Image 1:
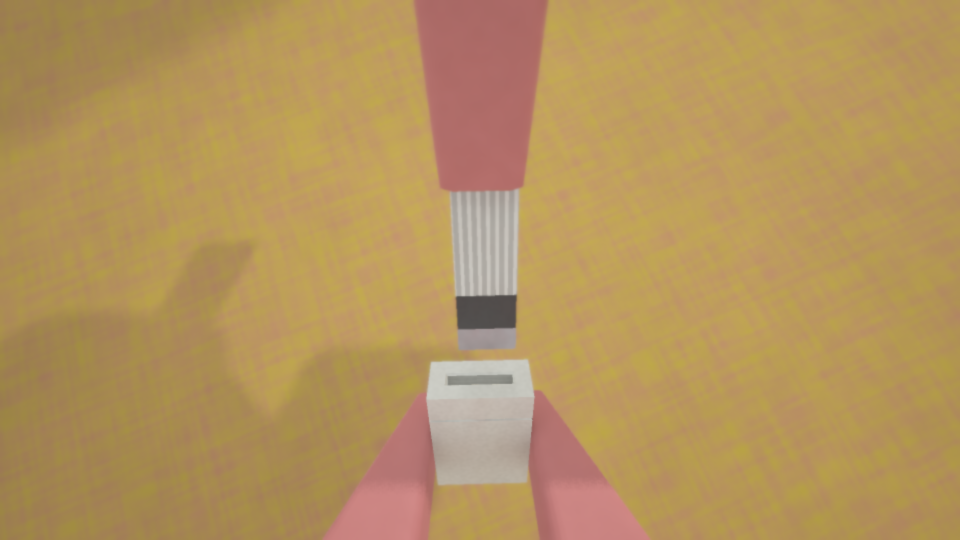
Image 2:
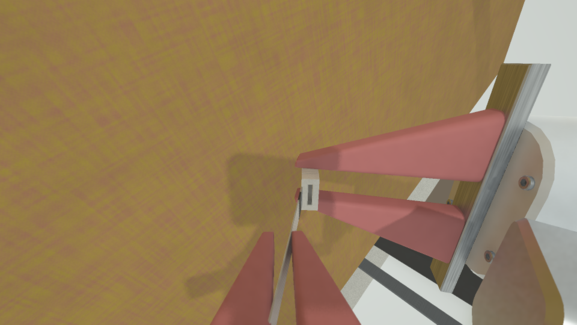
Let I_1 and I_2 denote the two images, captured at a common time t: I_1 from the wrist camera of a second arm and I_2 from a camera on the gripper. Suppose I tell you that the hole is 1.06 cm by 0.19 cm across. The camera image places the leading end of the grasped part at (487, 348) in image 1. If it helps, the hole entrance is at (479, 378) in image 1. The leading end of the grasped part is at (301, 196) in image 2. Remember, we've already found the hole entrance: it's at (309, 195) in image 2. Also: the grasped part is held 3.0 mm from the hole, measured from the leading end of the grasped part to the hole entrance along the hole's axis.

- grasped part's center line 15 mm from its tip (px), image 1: (485, 265)
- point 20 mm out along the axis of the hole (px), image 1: (477, 272)
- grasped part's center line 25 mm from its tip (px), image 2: (292, 236)
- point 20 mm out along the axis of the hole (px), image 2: (311, 224)
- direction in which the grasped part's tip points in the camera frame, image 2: [0.18, -0.41, 0.90]
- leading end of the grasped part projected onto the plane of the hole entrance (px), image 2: (301, 192)
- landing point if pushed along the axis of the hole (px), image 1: (487, 361)
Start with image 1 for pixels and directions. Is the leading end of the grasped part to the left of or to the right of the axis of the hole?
right
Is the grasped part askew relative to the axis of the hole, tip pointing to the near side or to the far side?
near side
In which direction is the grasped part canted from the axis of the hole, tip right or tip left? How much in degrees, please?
0°
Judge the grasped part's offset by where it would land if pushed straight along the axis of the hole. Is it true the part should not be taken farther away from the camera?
Yes
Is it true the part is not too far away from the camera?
No
